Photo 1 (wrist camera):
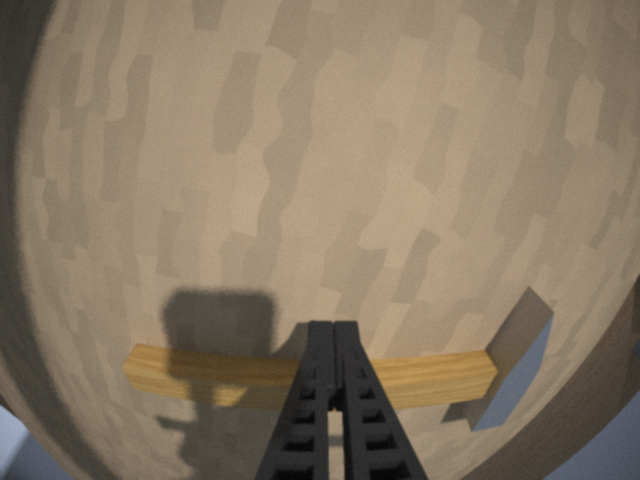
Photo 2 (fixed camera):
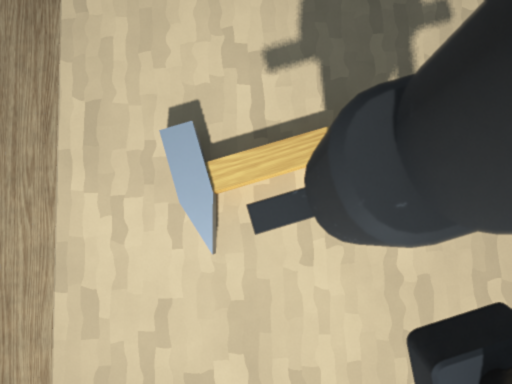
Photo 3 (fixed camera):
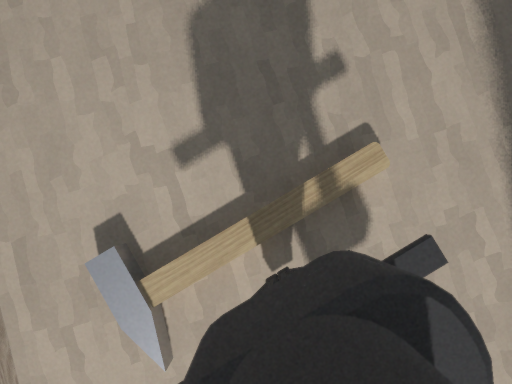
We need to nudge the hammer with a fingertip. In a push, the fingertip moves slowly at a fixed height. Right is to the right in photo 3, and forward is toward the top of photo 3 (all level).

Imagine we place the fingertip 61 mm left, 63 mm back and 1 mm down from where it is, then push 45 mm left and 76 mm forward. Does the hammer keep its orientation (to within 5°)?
Yes
